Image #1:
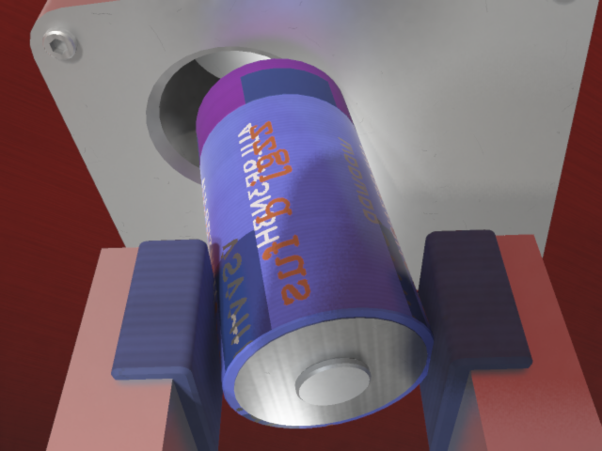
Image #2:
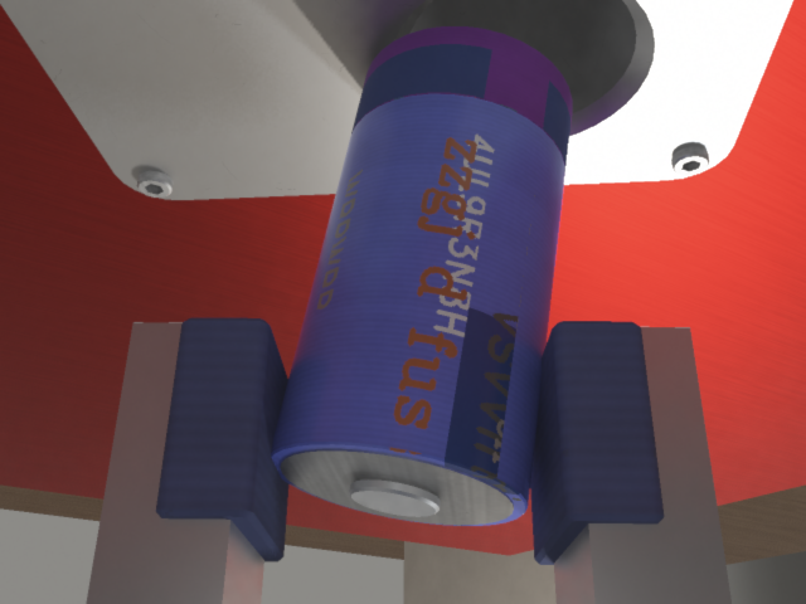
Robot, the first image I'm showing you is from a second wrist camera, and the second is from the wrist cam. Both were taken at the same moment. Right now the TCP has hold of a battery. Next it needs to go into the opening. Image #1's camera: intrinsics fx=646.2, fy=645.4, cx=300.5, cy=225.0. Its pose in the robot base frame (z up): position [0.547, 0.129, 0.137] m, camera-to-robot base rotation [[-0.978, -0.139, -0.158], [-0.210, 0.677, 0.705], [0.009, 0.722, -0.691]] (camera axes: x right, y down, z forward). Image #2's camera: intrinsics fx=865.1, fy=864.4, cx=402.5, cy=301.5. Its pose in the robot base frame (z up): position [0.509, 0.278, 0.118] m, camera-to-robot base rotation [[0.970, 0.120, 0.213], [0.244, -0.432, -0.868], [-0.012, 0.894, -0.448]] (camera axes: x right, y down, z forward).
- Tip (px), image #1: [272, 123]
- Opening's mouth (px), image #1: [237, 126]
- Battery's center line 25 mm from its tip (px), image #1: [296, 227]
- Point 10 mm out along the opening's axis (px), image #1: [234, 163]
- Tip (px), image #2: [467, 101]
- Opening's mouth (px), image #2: [520, 67]
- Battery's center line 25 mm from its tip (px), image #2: [435, 274]
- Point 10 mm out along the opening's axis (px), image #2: [524, 132]
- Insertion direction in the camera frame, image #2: [0.01, -0.89, 0.45]
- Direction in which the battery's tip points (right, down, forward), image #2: [0.18, -0.88, 0.45]
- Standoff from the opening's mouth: 3 mm
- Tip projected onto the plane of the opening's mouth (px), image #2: [466, 82]
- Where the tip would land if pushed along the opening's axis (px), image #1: [272, 113]

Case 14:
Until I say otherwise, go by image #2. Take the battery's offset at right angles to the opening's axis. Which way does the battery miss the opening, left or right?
left

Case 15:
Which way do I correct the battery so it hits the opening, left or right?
right

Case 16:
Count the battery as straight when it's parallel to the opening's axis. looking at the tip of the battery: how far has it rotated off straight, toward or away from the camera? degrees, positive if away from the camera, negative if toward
+1.5°

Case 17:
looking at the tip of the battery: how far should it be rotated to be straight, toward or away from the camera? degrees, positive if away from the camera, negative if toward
-1.5°

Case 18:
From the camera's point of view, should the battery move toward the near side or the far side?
Toward the near side.

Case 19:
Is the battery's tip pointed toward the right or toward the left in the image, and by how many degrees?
Toward the right, 9.3°
